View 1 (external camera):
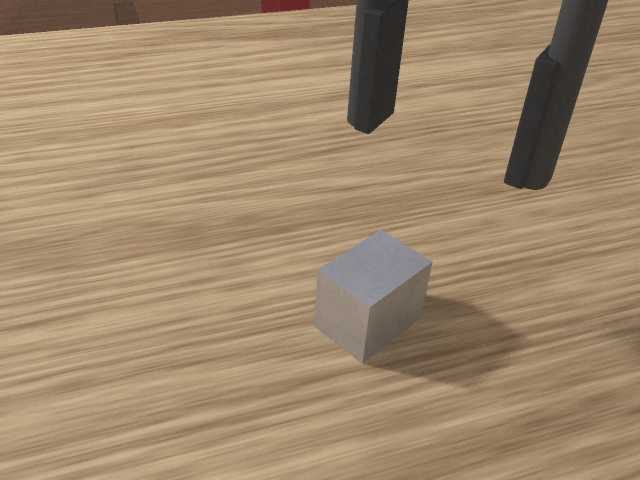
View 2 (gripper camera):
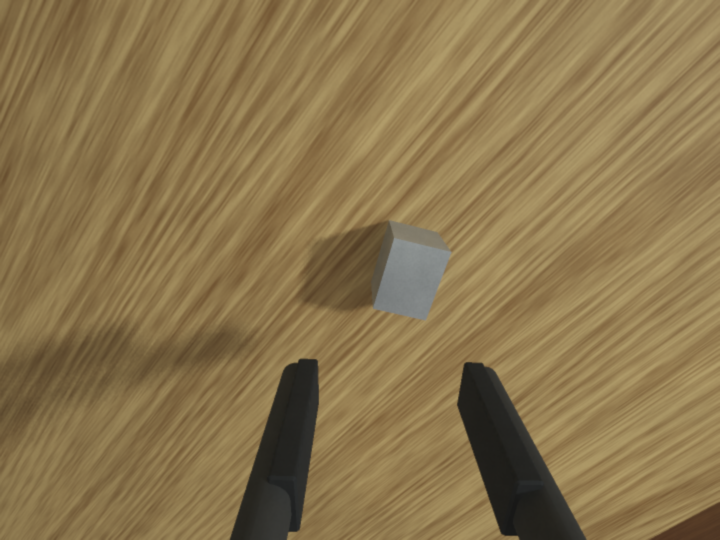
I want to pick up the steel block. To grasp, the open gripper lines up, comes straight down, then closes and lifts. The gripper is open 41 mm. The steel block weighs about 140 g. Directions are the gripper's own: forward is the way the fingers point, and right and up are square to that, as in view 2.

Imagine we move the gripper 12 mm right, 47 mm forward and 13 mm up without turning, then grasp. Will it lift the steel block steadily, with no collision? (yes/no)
yes

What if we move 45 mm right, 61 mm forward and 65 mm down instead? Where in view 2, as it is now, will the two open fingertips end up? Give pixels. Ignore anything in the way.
[420, 403] and [498, 404]

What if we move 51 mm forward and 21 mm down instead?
[332, 342] and [423, 344]

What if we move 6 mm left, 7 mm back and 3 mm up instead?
[291, 387] and [444, 390]

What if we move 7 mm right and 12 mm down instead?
[342, 413] and [476, 416]

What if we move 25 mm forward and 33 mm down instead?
[327, 405] and [432, 407]

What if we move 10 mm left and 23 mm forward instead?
[298, 336] and [415, 338]

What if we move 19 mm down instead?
[320, 429] and [451, 431]
